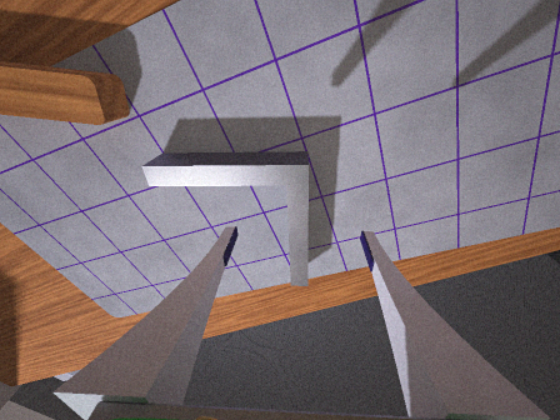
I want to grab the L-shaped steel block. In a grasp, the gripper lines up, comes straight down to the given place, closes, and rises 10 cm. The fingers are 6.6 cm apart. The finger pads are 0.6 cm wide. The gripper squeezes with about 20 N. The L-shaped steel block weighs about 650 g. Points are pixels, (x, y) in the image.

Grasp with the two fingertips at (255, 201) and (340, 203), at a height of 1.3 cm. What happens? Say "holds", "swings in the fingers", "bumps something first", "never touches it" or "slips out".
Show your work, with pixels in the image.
Way in: clear.
The fingers overlap it by 1.3 cm from their tips.
Width at the pads: 1.4 cm
Once gripped, the pads press on it head-on.
Weight: about 650 g
Center of mass: (266, 201), 2.5 cm horizontally from the middle of where it's gripped
The pads can hold that.
Answer: holds
